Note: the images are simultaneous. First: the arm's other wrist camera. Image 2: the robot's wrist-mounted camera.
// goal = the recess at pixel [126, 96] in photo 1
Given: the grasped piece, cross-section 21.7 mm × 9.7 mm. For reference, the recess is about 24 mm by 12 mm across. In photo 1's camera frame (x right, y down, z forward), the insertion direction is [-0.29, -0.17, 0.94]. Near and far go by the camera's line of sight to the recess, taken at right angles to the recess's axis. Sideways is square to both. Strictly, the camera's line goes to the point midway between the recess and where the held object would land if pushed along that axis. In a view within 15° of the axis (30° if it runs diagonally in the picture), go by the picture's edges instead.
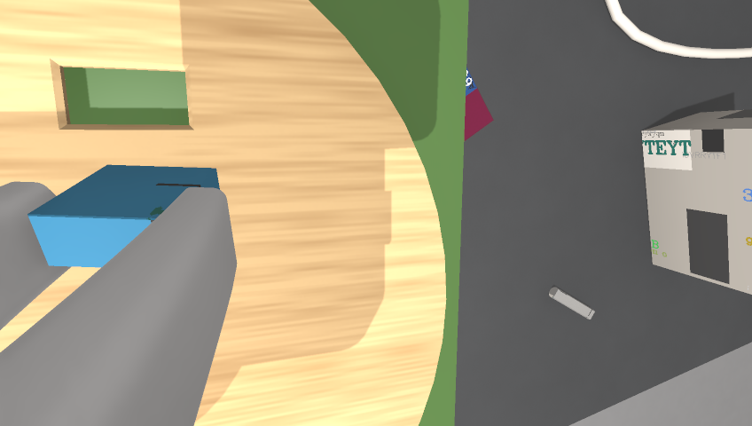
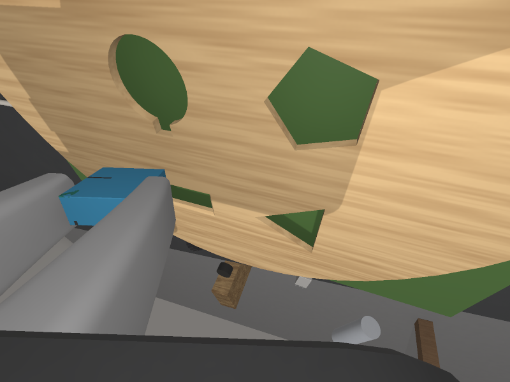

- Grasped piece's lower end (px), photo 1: (167, 188)
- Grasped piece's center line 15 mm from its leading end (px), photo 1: (127, 224)
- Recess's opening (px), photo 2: (185, 198)
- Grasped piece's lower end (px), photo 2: (136, 180)
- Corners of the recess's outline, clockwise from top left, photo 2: (158, 183), (208, 195), (212, 214), (166, 201)
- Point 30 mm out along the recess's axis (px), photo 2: (142, 257)
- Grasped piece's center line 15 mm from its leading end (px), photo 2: (114, 201)
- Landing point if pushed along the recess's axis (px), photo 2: (156, 161)
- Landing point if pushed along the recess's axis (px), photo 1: (176, 182)
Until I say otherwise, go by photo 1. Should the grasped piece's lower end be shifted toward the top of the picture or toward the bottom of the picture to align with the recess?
Up
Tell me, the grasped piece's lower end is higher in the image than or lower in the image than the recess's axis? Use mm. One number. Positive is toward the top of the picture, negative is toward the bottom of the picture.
-19
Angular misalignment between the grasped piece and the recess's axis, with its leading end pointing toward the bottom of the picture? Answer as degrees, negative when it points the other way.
-18
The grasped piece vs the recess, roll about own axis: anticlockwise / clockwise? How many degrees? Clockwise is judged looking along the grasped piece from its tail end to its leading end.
Anticlockwise, 1°
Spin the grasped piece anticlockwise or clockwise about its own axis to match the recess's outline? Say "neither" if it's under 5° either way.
neither
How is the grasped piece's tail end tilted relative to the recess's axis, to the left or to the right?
Left
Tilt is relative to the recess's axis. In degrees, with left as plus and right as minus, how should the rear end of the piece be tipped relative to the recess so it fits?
-17°
